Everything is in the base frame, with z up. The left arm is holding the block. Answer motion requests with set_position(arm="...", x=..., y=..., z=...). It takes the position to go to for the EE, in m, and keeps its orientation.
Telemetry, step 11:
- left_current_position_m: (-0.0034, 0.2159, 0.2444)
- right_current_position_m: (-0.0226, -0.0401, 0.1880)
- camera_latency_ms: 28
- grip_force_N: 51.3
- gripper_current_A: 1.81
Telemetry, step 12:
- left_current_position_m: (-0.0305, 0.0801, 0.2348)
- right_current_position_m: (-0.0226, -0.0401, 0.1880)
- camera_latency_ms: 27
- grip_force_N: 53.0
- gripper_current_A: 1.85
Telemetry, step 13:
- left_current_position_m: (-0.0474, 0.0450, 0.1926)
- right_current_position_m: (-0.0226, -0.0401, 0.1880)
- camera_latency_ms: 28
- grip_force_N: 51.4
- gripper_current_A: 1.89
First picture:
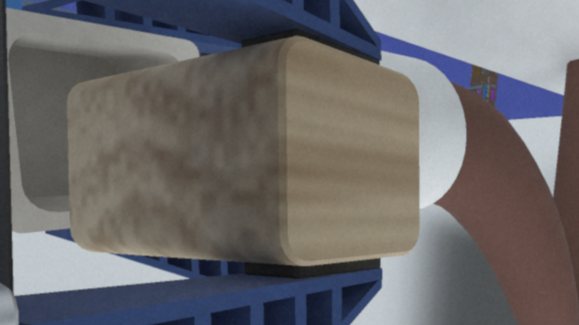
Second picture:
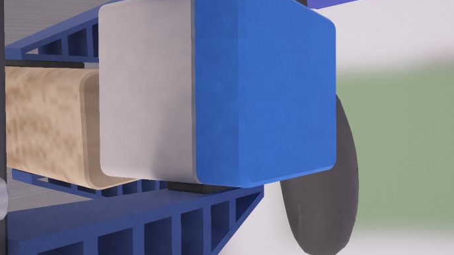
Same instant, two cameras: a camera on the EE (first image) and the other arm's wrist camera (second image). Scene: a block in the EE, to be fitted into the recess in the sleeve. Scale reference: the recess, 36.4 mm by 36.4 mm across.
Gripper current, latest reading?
1.89 A
